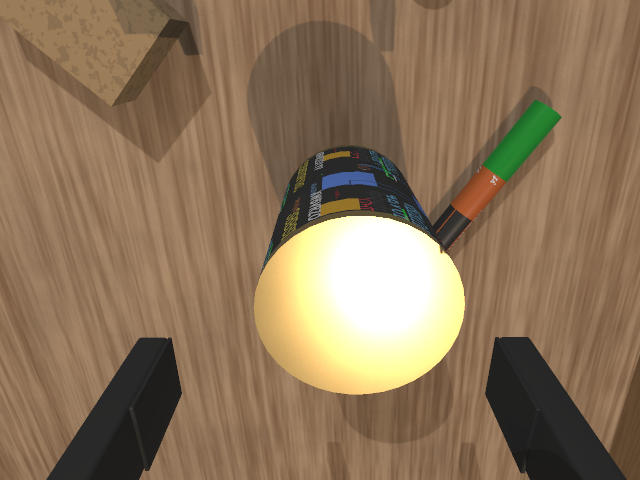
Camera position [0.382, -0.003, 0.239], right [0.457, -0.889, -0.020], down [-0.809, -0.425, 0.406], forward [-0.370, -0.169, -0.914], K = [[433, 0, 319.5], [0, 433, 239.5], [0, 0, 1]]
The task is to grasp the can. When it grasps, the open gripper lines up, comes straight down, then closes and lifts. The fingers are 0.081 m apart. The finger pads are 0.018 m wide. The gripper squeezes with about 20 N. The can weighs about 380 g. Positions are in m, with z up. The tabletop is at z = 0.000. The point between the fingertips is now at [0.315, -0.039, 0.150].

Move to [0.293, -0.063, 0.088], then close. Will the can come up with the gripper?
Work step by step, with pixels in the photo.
Open fingertips: [260, 326] and [454, 325]
Their height above the table: 0.088 m
Way in: clear.
The fingers overlap it by 0.022 m from their tips.
Width at the pads: 0.069 m
Once gripped, the pads press on it about 20° from head-on.
Weight: about 380 g
Center of mass: [351, 247], 0.021 m horizontally from the middle of where it's gripped
The pads can hold that.
Answer: Yes

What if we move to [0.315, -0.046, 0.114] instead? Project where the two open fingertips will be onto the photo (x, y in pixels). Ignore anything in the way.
[232, 304] and [472, 303]

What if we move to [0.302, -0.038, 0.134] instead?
[177, 358] and [443, 358]
